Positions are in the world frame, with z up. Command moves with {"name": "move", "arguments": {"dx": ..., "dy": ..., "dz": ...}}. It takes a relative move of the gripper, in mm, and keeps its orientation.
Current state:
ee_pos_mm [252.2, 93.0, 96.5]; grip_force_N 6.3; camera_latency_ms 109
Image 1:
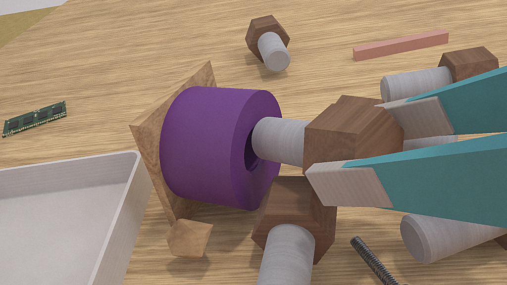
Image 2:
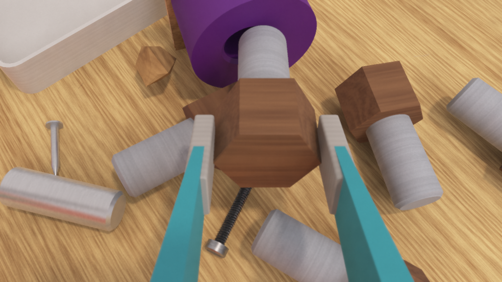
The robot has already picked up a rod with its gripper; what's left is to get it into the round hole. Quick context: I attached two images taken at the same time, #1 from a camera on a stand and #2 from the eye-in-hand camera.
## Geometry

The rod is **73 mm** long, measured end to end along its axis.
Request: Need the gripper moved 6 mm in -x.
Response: {"name": "move", "arguments": {"dx": -6.0, "dy": 0.0, "dz": 0.0}}
